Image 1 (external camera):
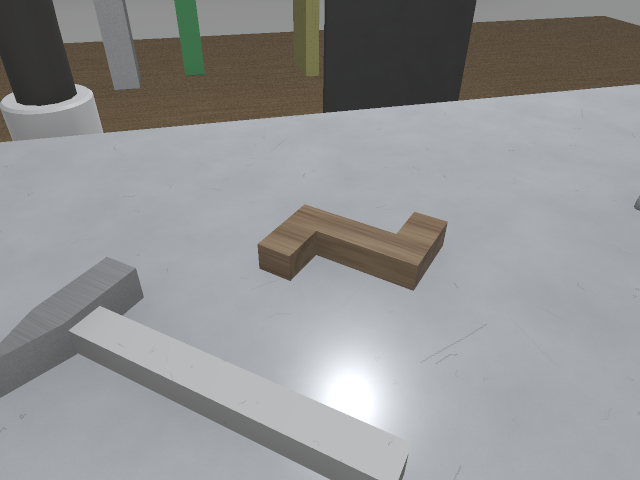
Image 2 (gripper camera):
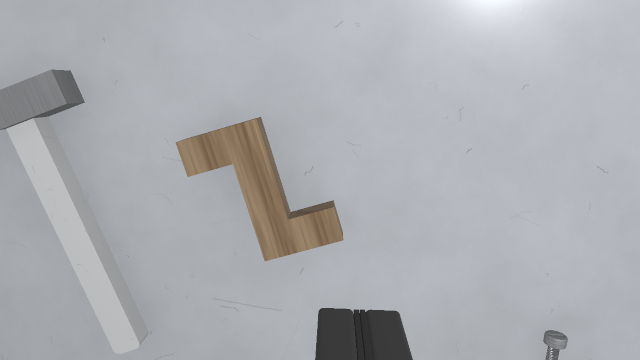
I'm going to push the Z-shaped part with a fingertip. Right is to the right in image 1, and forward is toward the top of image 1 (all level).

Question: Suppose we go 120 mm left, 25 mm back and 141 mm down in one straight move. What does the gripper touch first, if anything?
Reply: Nothing
